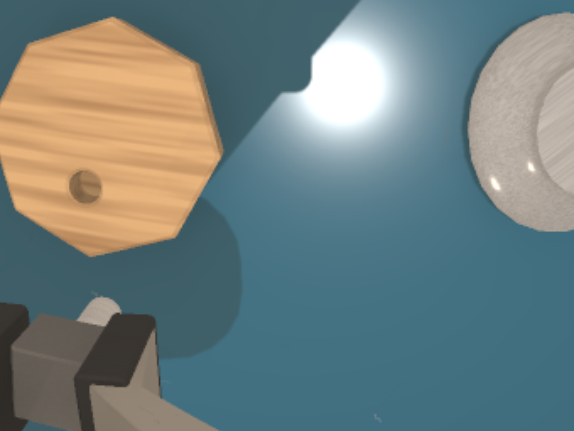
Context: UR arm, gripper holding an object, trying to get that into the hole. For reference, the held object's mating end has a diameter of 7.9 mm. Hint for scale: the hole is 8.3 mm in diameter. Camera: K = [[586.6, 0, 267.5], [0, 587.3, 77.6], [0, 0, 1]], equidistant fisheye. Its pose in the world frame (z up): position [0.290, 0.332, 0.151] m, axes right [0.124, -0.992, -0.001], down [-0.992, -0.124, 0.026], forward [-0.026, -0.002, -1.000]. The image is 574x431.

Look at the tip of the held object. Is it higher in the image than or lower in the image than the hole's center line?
Lower
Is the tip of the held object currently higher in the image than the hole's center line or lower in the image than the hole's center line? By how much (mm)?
Lower, 25 mm
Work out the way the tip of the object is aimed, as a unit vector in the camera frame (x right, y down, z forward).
[0.00, -0.03, 1.00]
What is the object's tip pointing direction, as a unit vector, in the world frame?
[0.00, 0.00, -1.00]
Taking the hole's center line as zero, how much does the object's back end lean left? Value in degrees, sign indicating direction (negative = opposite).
0
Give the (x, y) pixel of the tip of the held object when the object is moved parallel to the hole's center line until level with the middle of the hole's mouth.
(121, 287)
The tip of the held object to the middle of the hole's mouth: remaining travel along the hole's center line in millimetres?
16 mm
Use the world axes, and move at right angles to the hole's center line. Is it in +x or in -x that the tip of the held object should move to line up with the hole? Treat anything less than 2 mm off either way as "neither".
+x
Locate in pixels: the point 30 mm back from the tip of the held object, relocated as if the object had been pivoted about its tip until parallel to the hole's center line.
(61, 378)
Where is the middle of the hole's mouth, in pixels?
(84, 188)
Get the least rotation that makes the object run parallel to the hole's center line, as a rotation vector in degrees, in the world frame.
[0, 0, 0]
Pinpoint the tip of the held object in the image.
(104, 313)
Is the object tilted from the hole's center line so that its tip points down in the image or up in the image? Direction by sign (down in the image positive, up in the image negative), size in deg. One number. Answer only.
0
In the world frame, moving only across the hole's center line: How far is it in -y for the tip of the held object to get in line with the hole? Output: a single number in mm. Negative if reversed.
-11
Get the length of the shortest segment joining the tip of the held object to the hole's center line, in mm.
26 mm
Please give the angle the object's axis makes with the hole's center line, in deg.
0°
